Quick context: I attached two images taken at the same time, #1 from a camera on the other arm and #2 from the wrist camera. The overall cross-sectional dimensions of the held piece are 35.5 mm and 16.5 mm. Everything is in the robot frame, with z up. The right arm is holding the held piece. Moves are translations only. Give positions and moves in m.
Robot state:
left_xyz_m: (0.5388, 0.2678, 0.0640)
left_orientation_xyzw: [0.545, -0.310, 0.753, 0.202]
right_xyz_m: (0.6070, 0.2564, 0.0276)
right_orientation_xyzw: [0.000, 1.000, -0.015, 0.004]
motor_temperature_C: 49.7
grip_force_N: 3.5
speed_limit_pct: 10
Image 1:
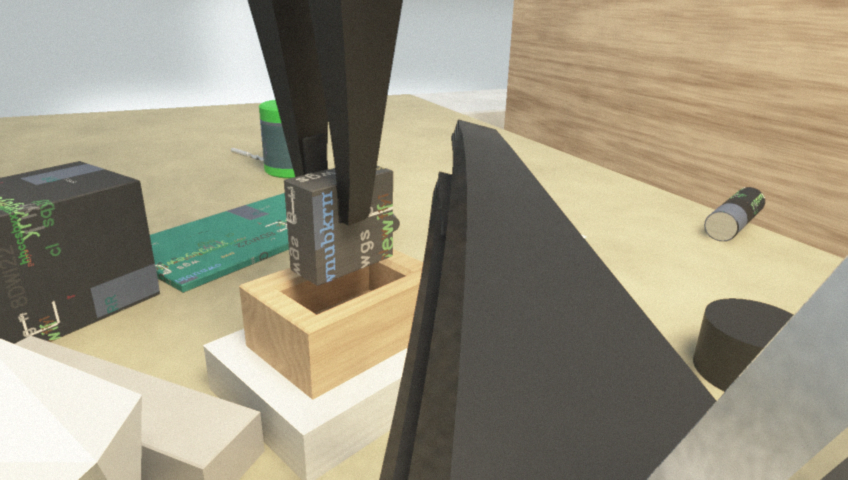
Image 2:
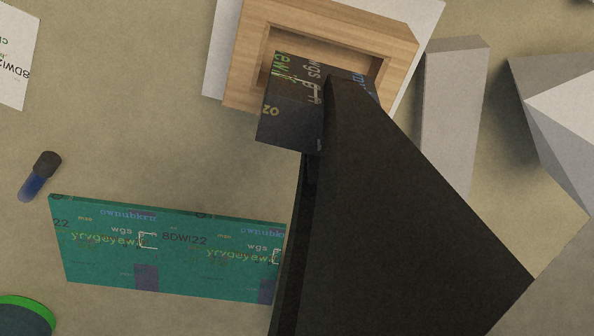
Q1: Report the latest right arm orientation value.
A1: [0.000, 1.000, -0.015, 0.004]
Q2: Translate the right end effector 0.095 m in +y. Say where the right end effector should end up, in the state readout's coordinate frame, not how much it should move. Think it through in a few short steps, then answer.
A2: Now at (0.6070, 0.2564, 0.0276)
Move by (0.0000, 0.0950, 0.0000)
x: 0.6070 + 0.0000 = 0.6070
y: 0.2564 + 0.0950 = 0.3514
z: 0.0276 + 0.0000 = 0.0276
So: (0.6070, 0.3514, 0.0276)
